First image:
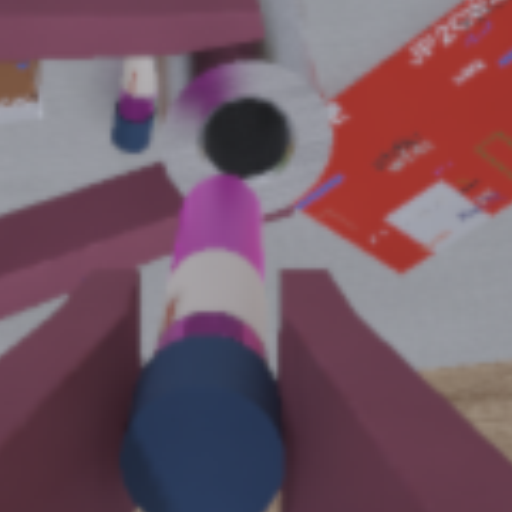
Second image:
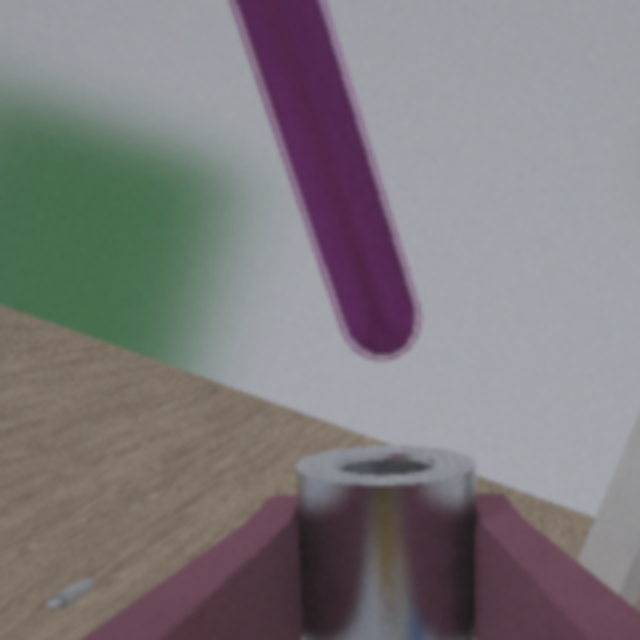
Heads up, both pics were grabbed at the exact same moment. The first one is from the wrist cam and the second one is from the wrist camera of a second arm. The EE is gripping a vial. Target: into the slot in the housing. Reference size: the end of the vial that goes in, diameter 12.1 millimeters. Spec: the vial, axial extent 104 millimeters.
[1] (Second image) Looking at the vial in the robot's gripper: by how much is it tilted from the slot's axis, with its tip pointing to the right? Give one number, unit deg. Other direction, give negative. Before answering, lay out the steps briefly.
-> Tip at (393, 358)
30 mm back along its center line: (324, 146)
If it were straight, that would be at (390, 136)
The difference has a component of 65.1 px to the left
At about 7.33 px/mm, that's 65.1 / 7.33 = 8.9 mm
Its back end leans asin(8.9 / 30) = 17° that way, so its tip points to the right
So: 17
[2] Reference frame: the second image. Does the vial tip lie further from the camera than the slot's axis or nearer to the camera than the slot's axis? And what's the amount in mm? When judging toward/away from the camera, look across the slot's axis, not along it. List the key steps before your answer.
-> The second image: tip at (393, 358), slot at (385, 463)
The first image: tip at (222, 206), slot at (246, 141)
Let g be the gap along the axis, d the offset away from the second image's camera, and s the offset to the right in the second image
s ≈ 1.4 mm
In the second image it looks 15.3 mm out along the axis: 0.98 g + 0.22 d = 15.3
In the first image it looks -5.5 mm across the axis (right is positive): 1.0 d + 0.02 s = -5.5
Solving: g = 16.9 mm, d = -5.5 mm
So: Nearer, 5.5 mm
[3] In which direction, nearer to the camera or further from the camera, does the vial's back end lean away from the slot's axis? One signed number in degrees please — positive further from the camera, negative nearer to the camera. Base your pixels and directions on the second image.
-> -2
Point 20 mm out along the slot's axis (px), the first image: (257, 200)
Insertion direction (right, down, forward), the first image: [-0.07, -0.56, 0.82]
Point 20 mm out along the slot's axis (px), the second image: (383, 333)
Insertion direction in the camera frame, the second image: [0.01, 0.96, 0.29]
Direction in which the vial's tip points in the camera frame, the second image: [0.31, 0.90, 0.31]
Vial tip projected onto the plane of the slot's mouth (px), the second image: (395, 471)
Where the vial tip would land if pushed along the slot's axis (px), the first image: (215, 156)
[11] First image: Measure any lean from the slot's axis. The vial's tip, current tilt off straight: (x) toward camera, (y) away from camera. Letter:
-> y
